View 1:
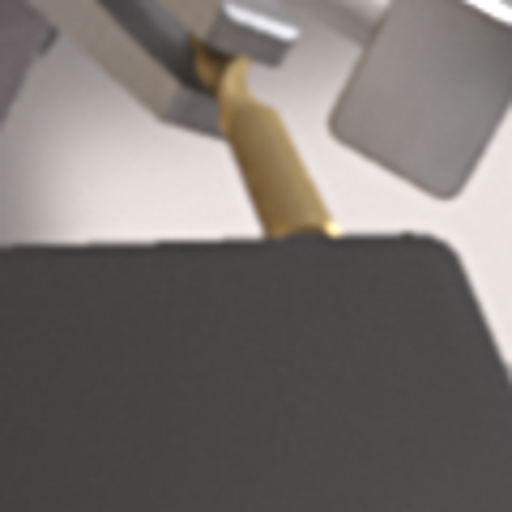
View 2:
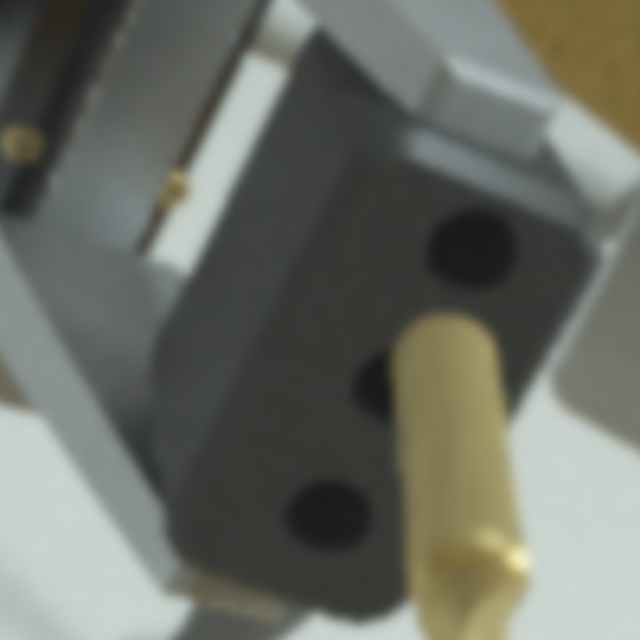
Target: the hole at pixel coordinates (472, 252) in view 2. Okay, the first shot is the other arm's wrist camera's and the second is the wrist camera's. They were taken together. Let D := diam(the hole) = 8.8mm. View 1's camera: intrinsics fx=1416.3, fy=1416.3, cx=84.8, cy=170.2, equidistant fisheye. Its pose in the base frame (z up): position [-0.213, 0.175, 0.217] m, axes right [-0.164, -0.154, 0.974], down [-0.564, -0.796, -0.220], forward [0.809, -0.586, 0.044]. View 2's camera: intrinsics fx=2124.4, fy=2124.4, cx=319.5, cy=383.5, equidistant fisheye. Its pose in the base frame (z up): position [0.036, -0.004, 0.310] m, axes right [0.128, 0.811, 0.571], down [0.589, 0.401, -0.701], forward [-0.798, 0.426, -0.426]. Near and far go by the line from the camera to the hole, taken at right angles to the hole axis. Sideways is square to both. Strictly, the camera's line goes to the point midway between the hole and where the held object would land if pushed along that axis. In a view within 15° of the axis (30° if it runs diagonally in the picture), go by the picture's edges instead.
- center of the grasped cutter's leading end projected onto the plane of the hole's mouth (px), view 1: (349, 403)
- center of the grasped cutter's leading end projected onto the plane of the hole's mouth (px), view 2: (397, 231)
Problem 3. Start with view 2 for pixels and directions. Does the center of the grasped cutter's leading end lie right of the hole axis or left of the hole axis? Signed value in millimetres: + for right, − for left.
-6
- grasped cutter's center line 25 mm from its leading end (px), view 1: (266, 159)
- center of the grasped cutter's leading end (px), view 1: (308, 250)
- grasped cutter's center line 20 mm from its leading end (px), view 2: (458, 479)
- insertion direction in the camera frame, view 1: [0.01, 0.49, -0.87]
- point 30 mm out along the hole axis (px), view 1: (315, 176)
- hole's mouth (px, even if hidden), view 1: (365, 340)
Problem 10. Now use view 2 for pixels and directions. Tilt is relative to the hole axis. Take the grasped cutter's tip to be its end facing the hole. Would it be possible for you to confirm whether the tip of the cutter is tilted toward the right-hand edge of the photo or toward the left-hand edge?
It is tilted toward the right-hand edge.
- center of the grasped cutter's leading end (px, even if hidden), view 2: (443, 356)
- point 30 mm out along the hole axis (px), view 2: (536, 398)
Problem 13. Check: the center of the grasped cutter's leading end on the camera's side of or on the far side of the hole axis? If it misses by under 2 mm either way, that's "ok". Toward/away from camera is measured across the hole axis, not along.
camera's side
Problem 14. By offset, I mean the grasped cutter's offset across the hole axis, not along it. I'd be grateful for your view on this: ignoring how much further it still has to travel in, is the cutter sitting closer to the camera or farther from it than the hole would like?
closer
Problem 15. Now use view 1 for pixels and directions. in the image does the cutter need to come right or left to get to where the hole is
right
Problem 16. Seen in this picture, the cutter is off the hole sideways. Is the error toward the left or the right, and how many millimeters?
Toward the left, 3 mm
